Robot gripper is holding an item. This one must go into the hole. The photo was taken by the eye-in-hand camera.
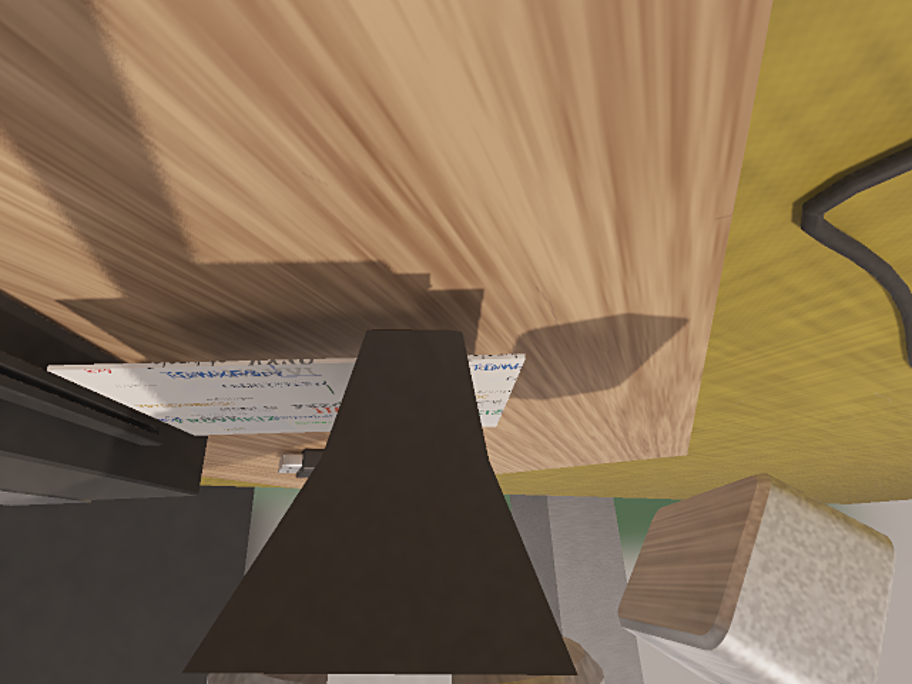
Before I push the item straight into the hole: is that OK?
Not yet. Shift the item 1.0 mm toward the top of the picture and 1.1 mm toward the viewer. Then push it straight in.
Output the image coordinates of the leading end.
[137, 408]
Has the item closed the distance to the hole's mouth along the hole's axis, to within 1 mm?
no
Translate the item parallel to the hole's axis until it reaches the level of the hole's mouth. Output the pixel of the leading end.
[96, 409]
